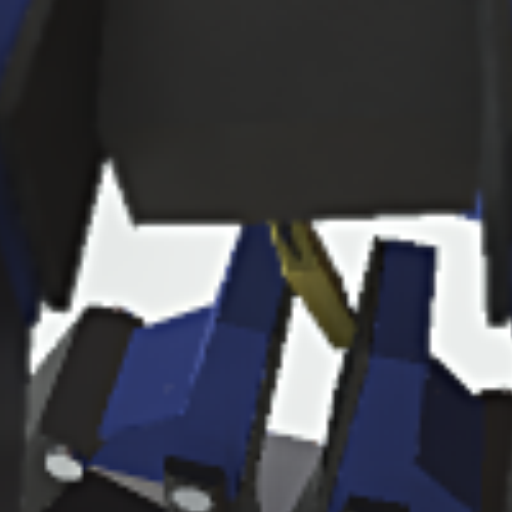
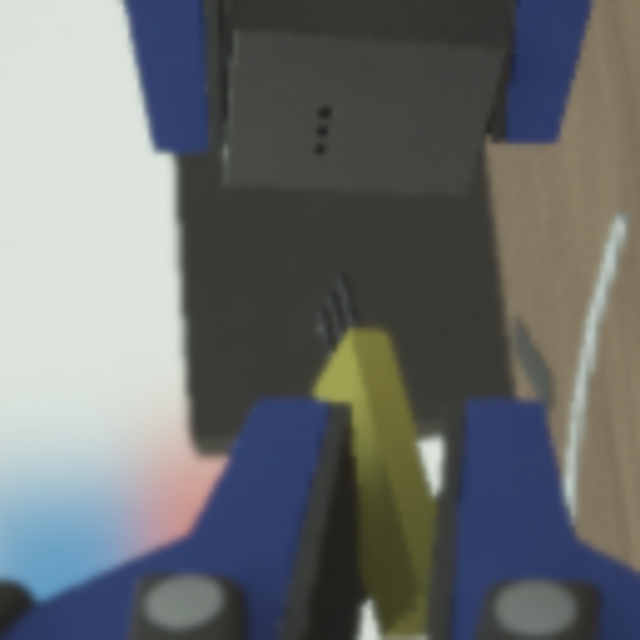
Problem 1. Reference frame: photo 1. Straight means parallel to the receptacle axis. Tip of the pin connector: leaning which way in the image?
Left

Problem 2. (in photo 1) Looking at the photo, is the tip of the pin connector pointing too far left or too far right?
It's pointing too far left.

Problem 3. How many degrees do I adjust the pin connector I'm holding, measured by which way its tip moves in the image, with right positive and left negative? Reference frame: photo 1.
10°
